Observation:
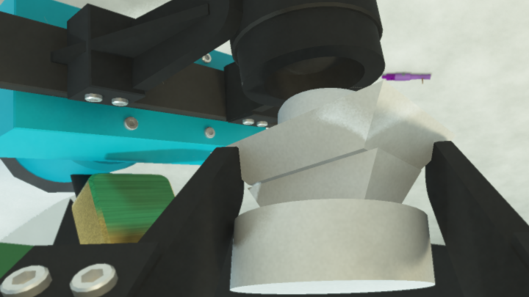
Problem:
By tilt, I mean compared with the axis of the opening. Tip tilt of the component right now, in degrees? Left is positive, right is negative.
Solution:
-9°
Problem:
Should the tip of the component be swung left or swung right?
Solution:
It should be swung left.
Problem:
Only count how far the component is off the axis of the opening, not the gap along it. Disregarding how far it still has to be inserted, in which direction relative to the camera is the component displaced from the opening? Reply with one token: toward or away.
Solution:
toward
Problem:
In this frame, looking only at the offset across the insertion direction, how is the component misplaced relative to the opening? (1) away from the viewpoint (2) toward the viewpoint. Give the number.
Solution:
2
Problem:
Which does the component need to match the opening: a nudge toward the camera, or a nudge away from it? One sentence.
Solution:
It needs a nudge away from the camera.
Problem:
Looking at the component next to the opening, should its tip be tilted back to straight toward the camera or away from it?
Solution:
Its tip should be tilted back toward the camera.
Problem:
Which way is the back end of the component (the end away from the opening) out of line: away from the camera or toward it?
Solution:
Toward it
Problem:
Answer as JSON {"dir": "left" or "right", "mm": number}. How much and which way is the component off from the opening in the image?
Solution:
{"dir": "right", "mm": 2.2}
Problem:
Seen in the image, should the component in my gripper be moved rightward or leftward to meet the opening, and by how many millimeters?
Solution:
Leftward, 2.2 mm
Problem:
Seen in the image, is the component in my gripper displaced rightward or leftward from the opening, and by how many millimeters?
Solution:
Rightward, 2.2 mm
